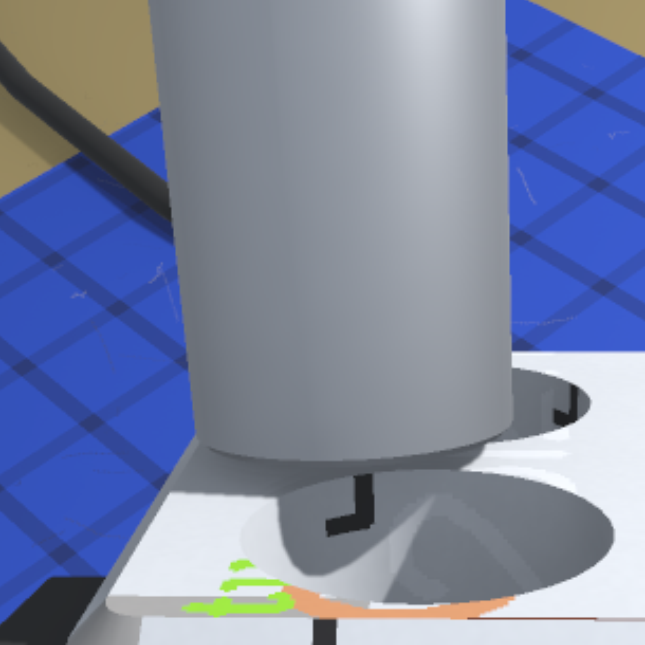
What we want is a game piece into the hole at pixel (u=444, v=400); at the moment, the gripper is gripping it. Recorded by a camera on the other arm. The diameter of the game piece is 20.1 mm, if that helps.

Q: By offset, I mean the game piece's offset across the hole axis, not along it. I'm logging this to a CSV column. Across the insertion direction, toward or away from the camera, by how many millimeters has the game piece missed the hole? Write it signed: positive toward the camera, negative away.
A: 10.4

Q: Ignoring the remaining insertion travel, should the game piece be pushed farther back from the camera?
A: Yes.

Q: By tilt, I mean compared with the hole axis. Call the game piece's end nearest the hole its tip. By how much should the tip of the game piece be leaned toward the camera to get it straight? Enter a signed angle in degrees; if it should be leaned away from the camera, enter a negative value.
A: -5°

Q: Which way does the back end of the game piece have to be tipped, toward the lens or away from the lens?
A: Toward the lens

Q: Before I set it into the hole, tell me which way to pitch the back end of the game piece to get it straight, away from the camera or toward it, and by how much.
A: Toward the camera by 5°

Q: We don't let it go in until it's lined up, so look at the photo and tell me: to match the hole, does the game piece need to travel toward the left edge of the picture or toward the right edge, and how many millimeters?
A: Toward the right edge, 6.0 mm

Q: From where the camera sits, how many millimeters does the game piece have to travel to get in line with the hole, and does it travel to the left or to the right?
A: 6.0 mm, to the right
